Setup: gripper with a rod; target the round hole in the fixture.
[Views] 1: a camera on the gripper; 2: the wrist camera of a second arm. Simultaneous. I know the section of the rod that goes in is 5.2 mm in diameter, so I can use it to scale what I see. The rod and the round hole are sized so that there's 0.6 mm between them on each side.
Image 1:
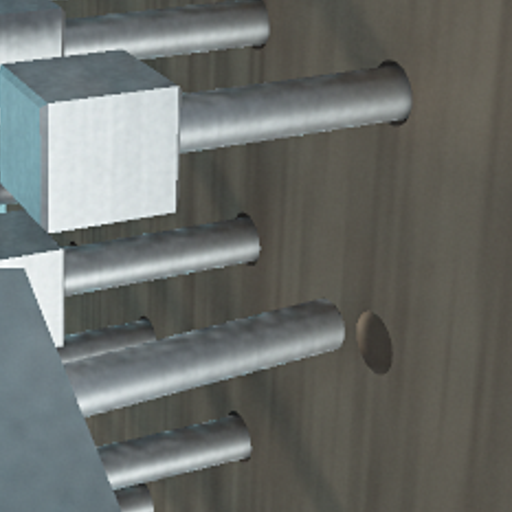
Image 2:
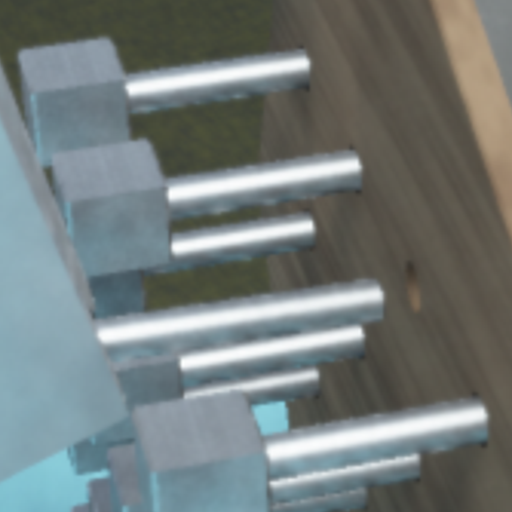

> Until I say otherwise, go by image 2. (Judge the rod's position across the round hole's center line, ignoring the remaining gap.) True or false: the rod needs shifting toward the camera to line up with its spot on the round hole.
True
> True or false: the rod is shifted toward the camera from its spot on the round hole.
False
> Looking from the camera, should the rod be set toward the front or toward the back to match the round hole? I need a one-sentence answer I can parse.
It should be set toward the front.
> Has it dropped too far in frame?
Yes
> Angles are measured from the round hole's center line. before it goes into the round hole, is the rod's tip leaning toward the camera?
no
